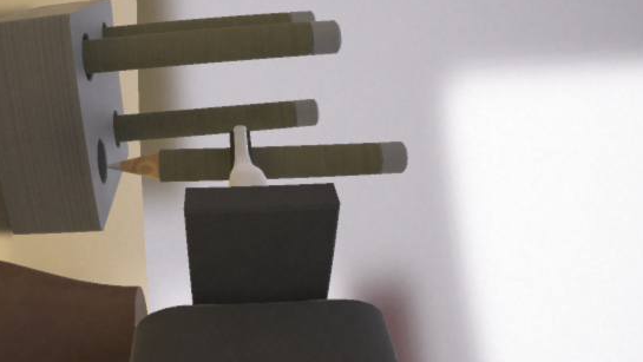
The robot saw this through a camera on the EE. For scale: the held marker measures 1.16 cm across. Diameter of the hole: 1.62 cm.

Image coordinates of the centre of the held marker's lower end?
(107, 166)
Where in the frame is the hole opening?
(102, 160)
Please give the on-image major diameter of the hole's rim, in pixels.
45
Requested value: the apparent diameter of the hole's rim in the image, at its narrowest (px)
9
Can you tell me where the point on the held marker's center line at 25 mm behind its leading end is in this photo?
(176, 165)
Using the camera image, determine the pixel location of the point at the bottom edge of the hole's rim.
(104, 183)
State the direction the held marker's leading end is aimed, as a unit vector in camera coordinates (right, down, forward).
[-1.00, 0.03, 0.01]
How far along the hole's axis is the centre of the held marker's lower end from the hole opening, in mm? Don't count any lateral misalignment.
1.7 mm
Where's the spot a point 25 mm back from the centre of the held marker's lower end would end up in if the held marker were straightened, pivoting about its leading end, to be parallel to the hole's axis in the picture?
(176, 161)
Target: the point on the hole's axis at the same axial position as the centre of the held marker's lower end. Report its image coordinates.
(107, 160)
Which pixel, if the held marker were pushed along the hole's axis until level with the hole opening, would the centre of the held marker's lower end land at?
(102, 166)
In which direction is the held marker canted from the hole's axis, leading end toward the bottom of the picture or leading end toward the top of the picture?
up
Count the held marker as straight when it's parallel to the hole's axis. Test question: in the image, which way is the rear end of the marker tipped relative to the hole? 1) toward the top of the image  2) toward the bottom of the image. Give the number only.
2
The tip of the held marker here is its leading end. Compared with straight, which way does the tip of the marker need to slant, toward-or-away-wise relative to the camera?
Toward the camera
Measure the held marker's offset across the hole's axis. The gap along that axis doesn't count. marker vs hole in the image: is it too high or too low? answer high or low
low
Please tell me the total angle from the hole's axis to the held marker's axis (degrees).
4
